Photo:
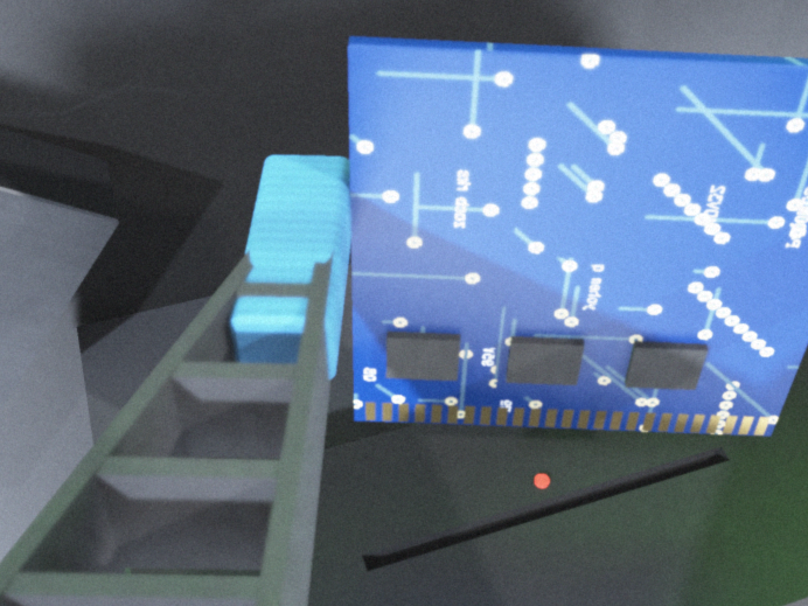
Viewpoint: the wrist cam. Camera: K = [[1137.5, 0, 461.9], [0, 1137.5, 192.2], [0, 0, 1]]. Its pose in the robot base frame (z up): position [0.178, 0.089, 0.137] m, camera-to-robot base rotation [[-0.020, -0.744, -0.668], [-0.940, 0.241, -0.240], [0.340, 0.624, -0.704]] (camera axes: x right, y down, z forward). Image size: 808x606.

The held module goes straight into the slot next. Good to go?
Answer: Not yet. Twist the held module 20° counterclockwise, as seen from its rear end. Then guide it straight in.
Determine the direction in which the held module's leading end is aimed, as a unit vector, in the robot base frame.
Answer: [-1.00, 0.07, -0.03]
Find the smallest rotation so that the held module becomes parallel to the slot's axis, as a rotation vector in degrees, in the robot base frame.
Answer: [0, 2, 1]
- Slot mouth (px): (553, 505)
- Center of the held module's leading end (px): (563, 424)
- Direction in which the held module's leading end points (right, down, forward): [-0.05, 0.74, 0.67]
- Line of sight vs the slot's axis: 34°
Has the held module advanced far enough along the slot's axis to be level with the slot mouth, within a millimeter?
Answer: No
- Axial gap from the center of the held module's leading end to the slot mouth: 17 mm
